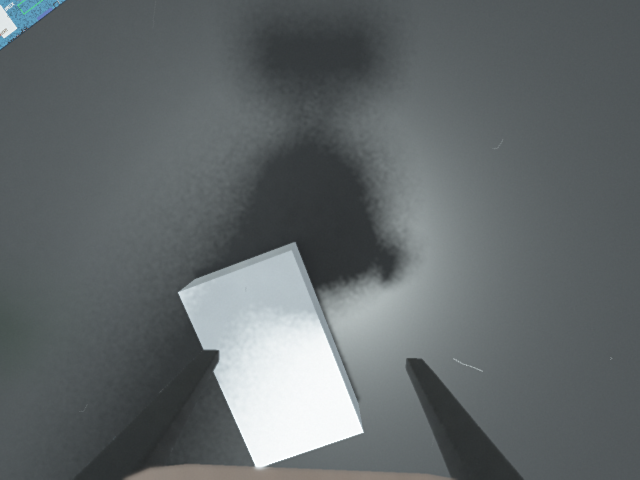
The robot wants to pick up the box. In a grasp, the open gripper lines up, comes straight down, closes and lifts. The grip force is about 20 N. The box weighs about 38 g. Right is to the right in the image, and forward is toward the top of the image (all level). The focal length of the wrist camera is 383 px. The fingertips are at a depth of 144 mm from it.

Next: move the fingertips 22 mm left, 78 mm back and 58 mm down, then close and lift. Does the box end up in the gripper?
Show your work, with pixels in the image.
Open fingertips: [213, 439] and [339, 444]
Their height above the table: 12 mm
Way in: clear.
The fingers overlap it by 13 mm from their tips.
They meet a corner or a slope.
That's too steep for friction to hold.
Answer: No.

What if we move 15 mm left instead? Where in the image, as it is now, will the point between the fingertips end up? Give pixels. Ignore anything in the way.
[272, 359]

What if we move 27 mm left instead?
[241, 359]
